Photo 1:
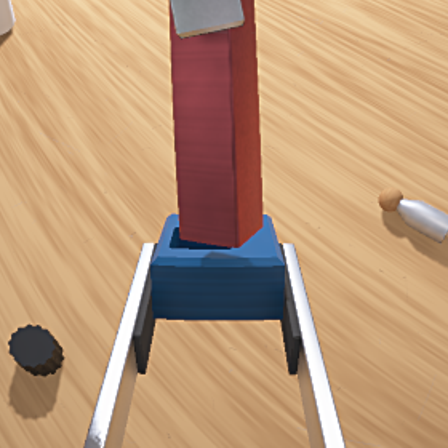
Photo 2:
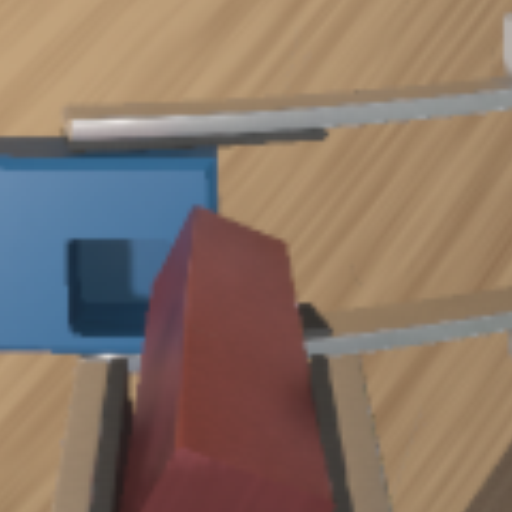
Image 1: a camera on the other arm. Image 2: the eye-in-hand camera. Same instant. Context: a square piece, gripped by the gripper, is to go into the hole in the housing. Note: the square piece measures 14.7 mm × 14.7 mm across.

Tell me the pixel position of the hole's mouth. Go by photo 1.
(201, 237)
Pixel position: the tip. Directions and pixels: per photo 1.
(222, 232)
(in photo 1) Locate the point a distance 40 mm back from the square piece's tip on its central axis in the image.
(215, 63)
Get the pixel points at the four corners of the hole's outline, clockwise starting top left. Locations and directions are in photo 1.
(174, 226), (231, 227), (232, 249), (168, 248)
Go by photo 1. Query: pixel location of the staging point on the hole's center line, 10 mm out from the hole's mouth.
(201, 203)
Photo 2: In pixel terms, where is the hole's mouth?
(120, 288)
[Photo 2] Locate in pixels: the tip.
(219, 267)
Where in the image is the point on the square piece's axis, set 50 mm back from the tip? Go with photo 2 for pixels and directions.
(220, 418)
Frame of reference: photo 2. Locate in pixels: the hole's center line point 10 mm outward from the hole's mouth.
(115, 309)
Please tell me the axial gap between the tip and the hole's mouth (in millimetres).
7.5 mm
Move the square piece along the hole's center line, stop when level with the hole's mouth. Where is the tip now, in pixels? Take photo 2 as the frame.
(219, 252)
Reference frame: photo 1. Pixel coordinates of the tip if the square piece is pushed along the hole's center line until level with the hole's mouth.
(222, 260)
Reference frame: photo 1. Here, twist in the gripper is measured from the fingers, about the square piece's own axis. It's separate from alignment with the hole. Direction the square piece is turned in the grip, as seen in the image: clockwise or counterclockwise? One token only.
clockwise
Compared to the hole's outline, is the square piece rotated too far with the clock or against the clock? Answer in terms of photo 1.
with
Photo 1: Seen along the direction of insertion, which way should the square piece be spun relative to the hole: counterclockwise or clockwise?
It should be spun counterclockwise.
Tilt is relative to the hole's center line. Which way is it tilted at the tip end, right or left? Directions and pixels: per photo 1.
right
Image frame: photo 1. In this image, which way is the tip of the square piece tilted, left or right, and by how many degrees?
Right, 2 degrees
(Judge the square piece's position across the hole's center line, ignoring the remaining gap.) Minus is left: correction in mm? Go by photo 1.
-5.2 mm
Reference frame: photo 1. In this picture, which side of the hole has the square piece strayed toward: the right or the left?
It has strayed toward the right.
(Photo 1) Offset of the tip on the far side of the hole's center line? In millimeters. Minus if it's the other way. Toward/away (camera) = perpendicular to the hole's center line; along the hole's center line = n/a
-14.8
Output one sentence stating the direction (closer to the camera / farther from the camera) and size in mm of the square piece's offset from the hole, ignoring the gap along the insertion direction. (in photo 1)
The square piece is 14.8 mm closer to the camera.
